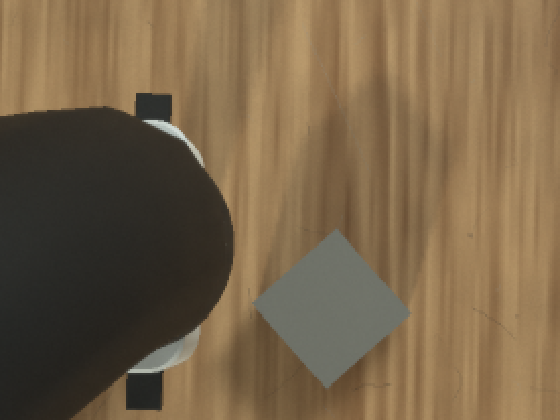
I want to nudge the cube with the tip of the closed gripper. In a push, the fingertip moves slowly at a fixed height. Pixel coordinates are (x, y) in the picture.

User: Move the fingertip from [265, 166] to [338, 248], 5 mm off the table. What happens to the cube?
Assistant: It slides, and turns clockwise by about 25° (seen from above).
